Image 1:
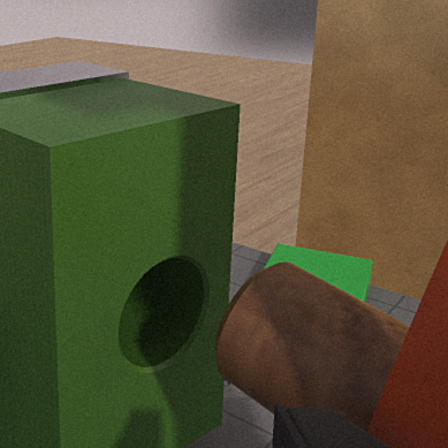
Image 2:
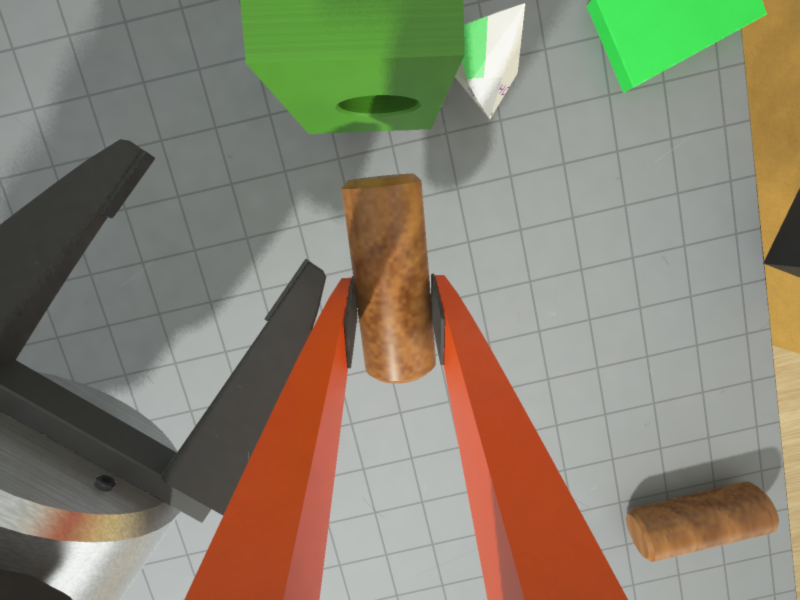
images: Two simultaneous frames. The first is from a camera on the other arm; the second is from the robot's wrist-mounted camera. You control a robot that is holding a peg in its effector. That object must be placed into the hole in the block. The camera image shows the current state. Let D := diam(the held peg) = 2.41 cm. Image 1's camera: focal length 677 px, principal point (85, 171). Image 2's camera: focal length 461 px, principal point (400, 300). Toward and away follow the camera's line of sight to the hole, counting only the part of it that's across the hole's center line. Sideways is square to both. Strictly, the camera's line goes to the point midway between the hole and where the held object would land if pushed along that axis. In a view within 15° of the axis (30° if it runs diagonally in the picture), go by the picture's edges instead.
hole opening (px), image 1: (166, 314)
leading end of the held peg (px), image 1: (251, 316)
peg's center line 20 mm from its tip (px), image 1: (350, 378)
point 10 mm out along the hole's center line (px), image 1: (200, 335)
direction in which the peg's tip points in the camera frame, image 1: [-0.65, -0.36, 0.67]
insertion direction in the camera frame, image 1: [-0.60, -0.25, 0.76]
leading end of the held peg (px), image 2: (380, 177)
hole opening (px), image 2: (378, 106)
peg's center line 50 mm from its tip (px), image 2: (397, 332)
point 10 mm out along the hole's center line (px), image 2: (379, 140)
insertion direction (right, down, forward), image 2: [-0.04, -0.99, -0.16]
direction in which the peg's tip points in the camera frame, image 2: [-0.10, -0.95, -0.30]
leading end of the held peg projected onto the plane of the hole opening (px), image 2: (377, 98)
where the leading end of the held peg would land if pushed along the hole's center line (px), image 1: (166, 272)
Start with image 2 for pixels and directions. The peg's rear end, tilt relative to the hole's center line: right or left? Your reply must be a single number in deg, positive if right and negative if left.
3
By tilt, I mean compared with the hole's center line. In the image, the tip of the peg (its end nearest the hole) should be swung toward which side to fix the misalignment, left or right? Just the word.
right
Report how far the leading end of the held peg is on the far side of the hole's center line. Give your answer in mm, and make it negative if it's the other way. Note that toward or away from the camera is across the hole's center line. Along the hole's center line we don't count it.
-10
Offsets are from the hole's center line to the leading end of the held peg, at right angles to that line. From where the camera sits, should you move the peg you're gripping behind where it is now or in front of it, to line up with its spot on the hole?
Behind
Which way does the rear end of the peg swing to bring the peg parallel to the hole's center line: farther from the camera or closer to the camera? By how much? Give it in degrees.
closer, 8°
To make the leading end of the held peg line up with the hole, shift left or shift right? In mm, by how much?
0 mm
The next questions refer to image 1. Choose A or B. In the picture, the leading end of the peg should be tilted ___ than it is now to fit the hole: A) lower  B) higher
A
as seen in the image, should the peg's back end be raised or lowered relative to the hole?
it should be raised.
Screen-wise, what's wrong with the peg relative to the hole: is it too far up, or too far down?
It's too far up on the screen.
